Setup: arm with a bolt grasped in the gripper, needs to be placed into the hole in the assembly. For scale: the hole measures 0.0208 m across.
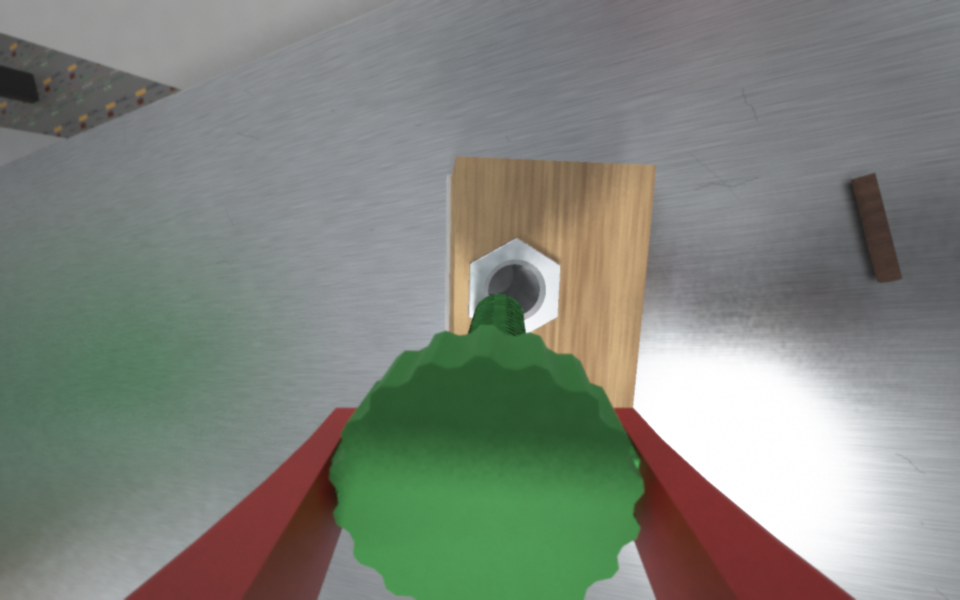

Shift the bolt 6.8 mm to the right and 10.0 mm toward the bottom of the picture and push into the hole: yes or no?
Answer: No. That move goes the wrong way. Tilt the bolt's rear end 10 degrees to the right and 4 degrees toward the top of the picture, pivoting on its leading end. Move the bolt 6.8 mm to the right and 10.0 mm toward the top of the picture. Then slide it straight in.
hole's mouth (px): [515, 291]
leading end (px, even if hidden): [498, 317]
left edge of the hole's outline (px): [488, 291]
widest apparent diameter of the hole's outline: 53 px
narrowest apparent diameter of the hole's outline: 51 px
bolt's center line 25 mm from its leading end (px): [496, 339]
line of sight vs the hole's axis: 14 degrees
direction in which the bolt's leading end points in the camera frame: [0.07, -0.24, 0.97]
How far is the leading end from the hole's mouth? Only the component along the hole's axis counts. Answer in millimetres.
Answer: Can't tell exactly when looking along the axis: roughly 0 to 6 mm. A side view would settle it.
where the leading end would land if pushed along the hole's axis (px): [497, 316]
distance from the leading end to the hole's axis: 12.1 mm
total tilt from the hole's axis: 11 degrees
